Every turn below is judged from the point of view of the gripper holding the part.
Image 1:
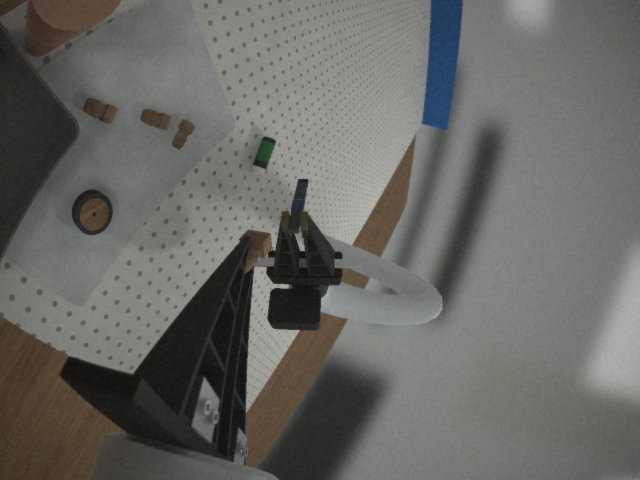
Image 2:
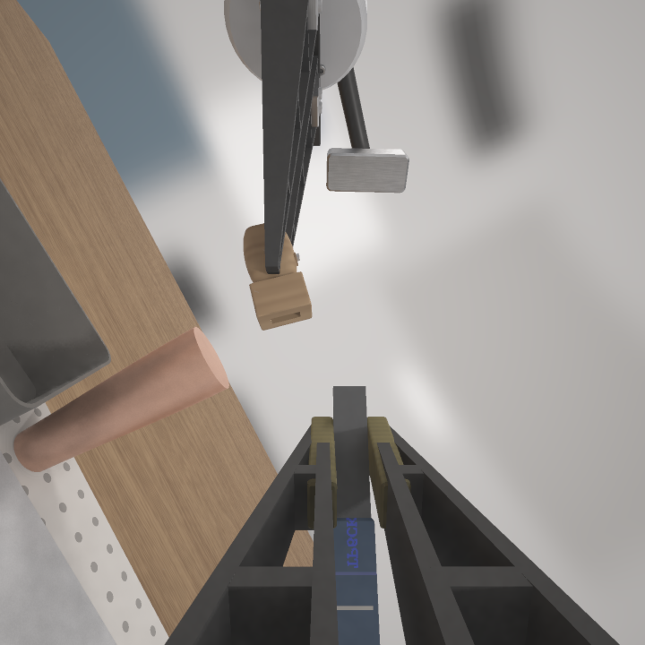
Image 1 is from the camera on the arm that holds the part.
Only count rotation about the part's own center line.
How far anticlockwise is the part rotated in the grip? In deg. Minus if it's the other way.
0
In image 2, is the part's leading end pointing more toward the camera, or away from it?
toward
